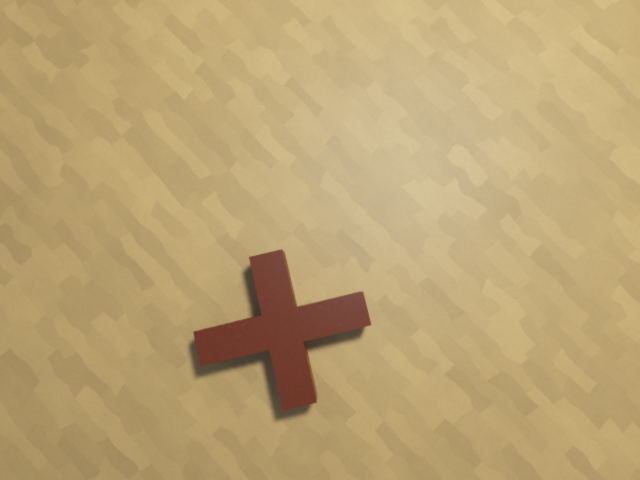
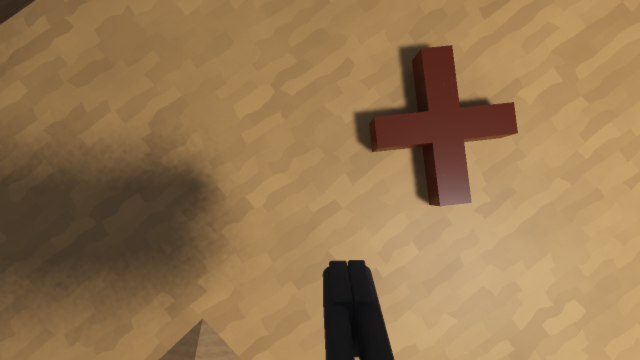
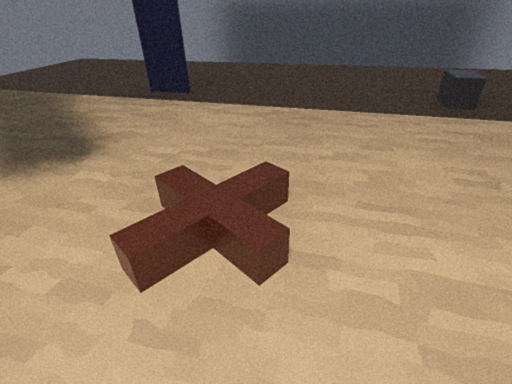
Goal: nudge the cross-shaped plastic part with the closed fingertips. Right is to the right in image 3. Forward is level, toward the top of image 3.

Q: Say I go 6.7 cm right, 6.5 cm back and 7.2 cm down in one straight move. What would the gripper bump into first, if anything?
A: Nothing
